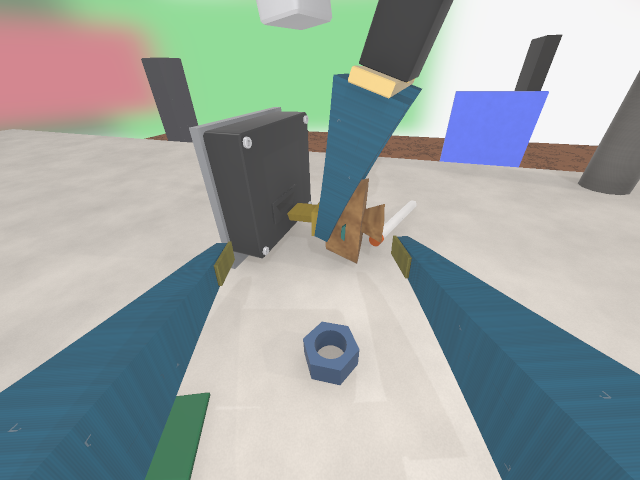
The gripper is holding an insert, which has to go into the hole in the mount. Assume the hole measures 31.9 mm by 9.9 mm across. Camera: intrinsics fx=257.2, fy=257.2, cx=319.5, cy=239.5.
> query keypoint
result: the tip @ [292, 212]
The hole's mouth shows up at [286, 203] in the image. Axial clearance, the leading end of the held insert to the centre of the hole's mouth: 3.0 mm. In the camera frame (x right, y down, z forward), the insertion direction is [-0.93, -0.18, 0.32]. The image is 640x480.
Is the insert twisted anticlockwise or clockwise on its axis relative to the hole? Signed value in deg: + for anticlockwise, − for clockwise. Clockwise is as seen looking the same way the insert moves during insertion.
-6.9
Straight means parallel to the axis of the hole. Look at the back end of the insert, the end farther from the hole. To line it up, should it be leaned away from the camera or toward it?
Toward it
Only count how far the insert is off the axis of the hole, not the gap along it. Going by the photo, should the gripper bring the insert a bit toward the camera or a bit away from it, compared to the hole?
A bit toward the camera, 6.6 mm.
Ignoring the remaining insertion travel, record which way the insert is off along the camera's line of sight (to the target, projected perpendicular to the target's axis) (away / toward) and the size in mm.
Away, 6.6 mm
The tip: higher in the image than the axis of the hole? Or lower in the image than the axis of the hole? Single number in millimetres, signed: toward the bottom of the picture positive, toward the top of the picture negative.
6.0
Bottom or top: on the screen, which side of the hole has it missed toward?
bottom
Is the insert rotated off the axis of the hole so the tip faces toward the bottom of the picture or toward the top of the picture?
down
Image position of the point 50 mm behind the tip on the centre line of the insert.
[352, 218]
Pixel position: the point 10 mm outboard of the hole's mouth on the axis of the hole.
[298, 205]
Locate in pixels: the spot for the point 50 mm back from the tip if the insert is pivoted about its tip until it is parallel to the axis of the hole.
[351, 221]
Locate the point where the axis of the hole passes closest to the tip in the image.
[290, 204]
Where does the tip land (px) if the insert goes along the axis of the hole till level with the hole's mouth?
[289, 211]
